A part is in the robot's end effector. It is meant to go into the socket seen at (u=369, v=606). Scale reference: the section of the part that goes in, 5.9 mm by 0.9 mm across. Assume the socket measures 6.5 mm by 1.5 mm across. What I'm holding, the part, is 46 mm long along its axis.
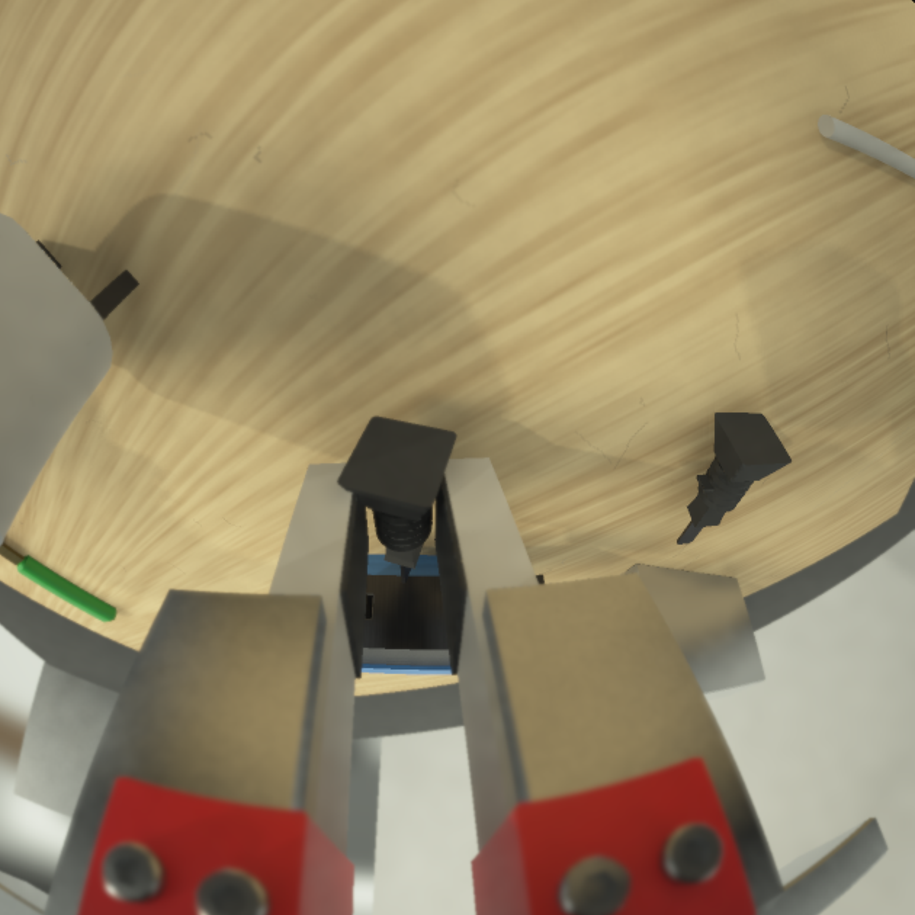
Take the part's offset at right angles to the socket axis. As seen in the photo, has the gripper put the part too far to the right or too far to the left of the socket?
It has put it too far to the right.
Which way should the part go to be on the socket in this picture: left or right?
left
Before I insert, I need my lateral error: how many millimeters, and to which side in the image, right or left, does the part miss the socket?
10.6 mm, right
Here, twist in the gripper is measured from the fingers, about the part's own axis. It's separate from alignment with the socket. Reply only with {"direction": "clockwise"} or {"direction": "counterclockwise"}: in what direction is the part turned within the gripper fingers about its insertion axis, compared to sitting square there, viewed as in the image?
{"direction": "clockwise"}
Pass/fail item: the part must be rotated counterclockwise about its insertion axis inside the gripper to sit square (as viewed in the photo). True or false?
True
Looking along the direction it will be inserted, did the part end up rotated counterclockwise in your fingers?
No
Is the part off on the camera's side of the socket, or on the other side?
the other side
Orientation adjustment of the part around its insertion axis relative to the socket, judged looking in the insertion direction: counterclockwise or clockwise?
counterclockwise
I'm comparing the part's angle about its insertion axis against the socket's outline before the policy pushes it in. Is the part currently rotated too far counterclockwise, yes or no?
No.
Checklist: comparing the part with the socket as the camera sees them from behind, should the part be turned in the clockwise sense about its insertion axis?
No
